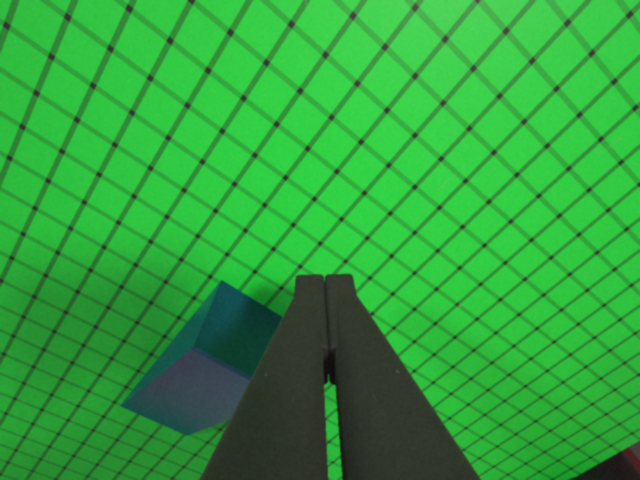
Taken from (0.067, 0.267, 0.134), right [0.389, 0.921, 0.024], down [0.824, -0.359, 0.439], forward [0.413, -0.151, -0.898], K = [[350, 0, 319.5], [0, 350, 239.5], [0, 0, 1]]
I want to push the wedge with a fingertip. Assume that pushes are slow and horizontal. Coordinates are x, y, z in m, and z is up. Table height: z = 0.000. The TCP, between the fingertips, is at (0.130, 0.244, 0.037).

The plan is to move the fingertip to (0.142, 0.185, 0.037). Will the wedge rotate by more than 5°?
Yes.

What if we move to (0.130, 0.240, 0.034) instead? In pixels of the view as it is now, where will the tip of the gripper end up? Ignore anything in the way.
(312, 290)

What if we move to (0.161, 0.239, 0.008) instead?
(337, 309)
